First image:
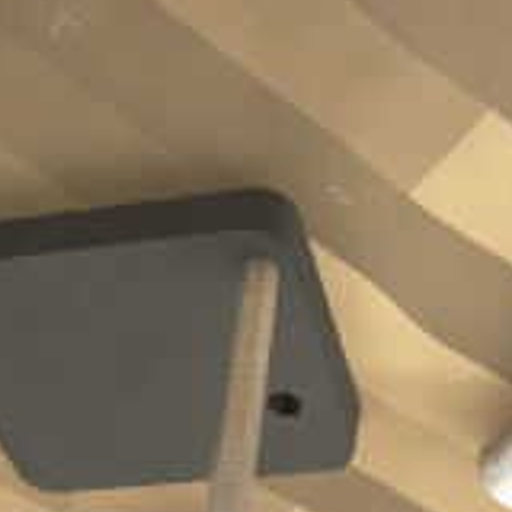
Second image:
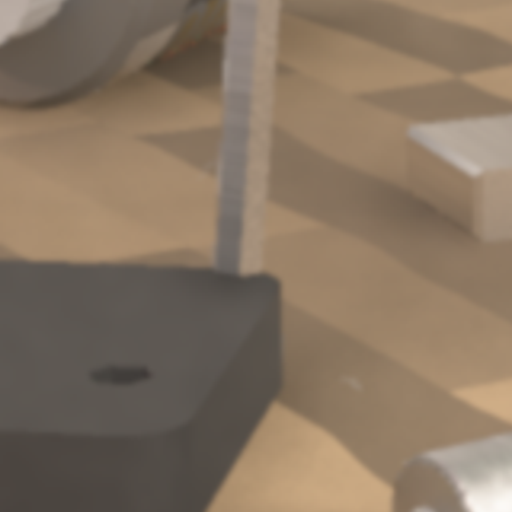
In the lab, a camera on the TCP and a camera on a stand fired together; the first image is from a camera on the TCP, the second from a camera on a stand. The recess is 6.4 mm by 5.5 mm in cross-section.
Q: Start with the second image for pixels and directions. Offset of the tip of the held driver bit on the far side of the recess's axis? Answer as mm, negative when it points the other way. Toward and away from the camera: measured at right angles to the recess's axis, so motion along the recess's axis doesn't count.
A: 27.3
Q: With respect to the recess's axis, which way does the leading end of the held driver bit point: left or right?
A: left
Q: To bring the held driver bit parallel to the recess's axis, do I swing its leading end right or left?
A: right
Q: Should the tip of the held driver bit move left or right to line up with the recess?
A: left
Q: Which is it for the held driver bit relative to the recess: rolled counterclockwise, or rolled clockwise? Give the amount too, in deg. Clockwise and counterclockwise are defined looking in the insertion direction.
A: Unclear from this view: somewhere between 22.0° clockwise and 6.0° counterclockwise. A closer look or another angle would help.
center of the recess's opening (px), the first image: (284, 405)
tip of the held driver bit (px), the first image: (260, 270)
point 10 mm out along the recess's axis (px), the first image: (275, 446)
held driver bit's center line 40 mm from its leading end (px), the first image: (235, 455)
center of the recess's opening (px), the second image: (120, 374)
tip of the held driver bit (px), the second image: (236, 270)
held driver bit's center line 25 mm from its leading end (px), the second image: (251, 39)
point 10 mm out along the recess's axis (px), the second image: (116, 275)
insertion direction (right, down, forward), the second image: [0.01, 0.94, 0.35]
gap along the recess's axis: 1.8 mm
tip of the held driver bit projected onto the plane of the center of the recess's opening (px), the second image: (236, 286)
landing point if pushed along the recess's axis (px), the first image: (262, 263)
